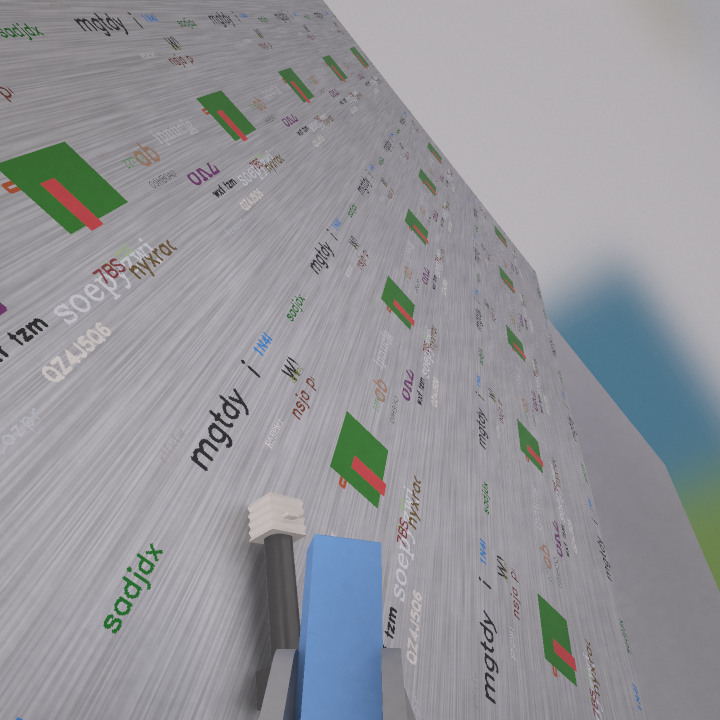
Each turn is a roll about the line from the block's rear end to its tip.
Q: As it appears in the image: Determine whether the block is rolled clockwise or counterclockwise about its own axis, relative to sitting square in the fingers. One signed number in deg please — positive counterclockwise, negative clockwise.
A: -17

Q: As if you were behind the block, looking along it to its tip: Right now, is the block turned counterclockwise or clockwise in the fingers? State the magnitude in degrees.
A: clockwise, 17°

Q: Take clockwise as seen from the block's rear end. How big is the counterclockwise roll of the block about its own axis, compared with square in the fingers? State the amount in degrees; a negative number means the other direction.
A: -17

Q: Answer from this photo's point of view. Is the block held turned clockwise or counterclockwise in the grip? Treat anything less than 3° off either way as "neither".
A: clockwise
